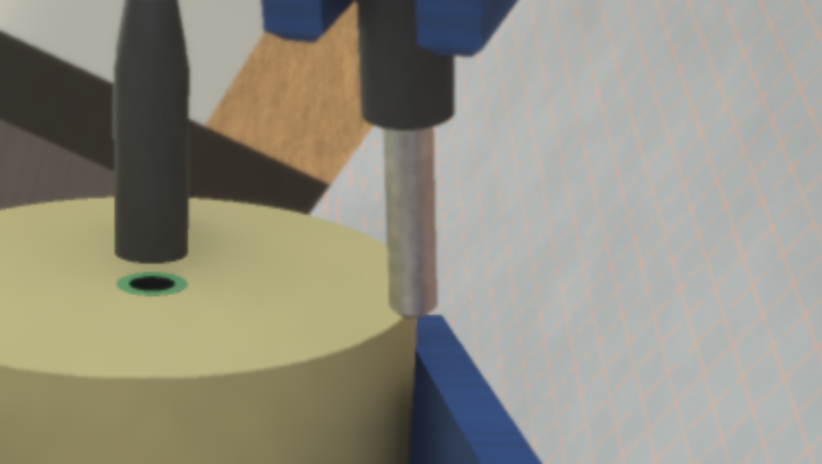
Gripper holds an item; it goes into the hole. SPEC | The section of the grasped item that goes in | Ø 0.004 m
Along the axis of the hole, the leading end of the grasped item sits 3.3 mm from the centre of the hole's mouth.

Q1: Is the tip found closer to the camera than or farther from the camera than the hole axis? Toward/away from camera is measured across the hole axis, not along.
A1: Closer
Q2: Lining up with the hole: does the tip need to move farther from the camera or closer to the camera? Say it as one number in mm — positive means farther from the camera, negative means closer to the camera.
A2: 13.9
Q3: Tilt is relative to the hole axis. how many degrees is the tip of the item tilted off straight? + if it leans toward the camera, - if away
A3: -10.1°
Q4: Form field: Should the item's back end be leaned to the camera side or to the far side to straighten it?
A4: The back end should be leaned 10.1° to the far side.
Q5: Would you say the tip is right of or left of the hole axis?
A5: Right
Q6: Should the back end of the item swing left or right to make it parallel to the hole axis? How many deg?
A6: 4.6° right
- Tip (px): (413, 309)
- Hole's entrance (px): (152, 284)
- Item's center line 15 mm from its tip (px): (408, 146)
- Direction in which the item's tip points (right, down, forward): [0.09, 0.91, 0.41]
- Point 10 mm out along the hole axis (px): (152, 181)
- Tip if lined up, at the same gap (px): (152, 250)
